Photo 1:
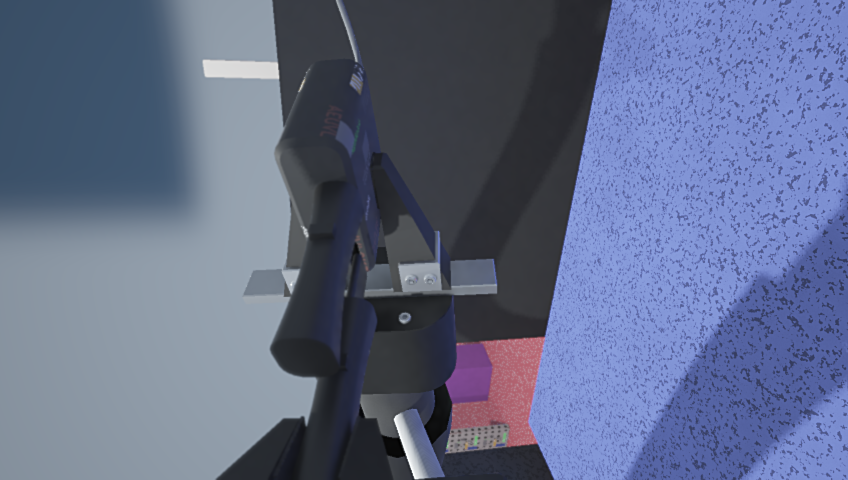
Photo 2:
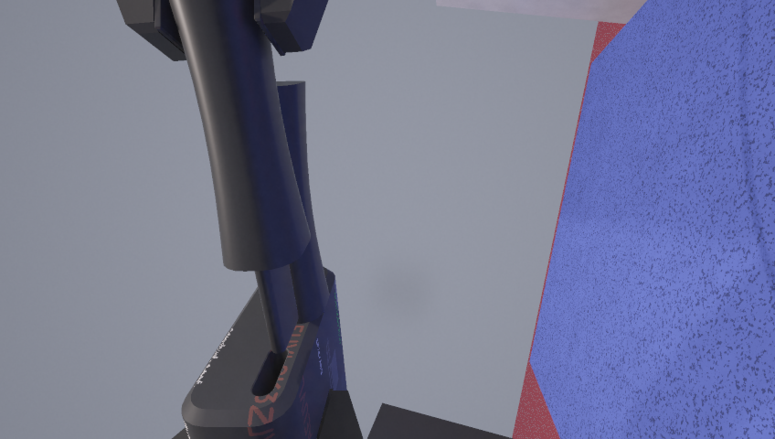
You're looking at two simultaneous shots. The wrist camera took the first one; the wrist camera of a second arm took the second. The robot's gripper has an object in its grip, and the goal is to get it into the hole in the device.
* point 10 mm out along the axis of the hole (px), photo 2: [263, 329]
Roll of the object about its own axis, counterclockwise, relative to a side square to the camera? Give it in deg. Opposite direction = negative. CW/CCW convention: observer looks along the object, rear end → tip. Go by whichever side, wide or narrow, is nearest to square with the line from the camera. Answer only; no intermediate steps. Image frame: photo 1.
17
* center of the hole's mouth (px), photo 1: [354, 255]
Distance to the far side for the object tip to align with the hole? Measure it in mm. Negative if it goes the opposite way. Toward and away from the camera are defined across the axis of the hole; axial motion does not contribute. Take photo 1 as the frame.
3
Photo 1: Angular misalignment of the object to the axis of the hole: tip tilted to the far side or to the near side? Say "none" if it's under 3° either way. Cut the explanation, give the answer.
none
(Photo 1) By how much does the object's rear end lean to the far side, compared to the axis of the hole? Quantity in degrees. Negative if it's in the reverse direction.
1
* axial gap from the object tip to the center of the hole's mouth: 7 mm
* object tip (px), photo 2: [286, 334]
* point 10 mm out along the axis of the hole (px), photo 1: [350, 276]
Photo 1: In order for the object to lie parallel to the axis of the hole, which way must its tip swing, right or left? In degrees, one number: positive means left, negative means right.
1
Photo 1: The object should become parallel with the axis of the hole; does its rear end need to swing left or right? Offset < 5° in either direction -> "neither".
neither
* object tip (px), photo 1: [360, 265]
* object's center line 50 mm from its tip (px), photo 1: [335, 410]
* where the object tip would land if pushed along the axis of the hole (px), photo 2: [290, 361]
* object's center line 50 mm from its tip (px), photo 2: [235, 78]
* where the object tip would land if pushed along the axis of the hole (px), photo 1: [363, 250]
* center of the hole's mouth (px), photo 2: [271, 369]
